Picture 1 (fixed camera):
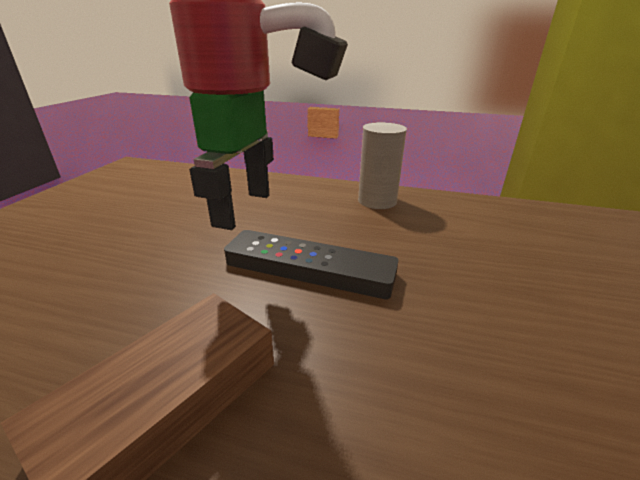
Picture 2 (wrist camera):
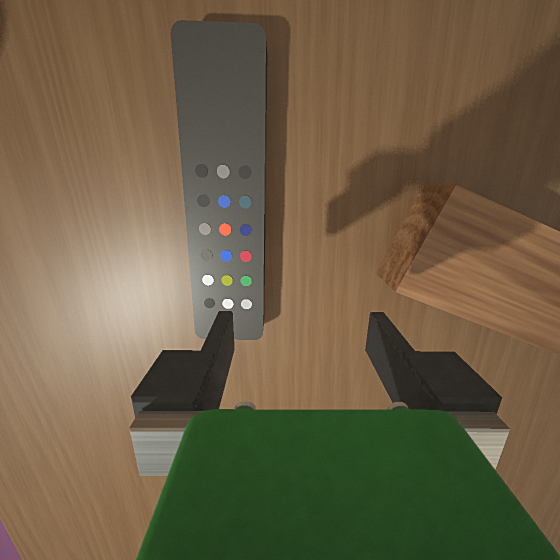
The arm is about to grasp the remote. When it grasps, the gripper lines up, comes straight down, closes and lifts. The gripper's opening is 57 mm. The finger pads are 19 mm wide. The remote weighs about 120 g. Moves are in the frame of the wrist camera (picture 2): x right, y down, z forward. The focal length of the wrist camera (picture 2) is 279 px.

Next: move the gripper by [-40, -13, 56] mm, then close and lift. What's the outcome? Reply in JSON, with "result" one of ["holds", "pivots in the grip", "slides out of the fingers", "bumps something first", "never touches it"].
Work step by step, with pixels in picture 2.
Open fingertips: [184, 293] and [275, 293]
Their height above the table: 21 mm
Way in: clear.
Between the pads: nothing. They close 2 mm short of it.
Answer: {"result": "never touches it"}

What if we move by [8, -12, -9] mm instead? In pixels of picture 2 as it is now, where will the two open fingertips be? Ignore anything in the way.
[249, 302] and [392, 303]

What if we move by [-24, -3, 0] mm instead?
[177, 323] and [310, 324]

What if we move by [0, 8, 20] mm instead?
[240, 338] and [354, 338]

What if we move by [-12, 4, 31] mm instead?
[221, 327] and [326, 327]

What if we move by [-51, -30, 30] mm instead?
[149, 264] and [255, 265]

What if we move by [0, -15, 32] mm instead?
[243, 292] and [348, 293]

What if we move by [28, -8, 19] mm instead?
[296, 307] and [410, 308]

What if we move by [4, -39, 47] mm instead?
[253, 250] and [348, 251]
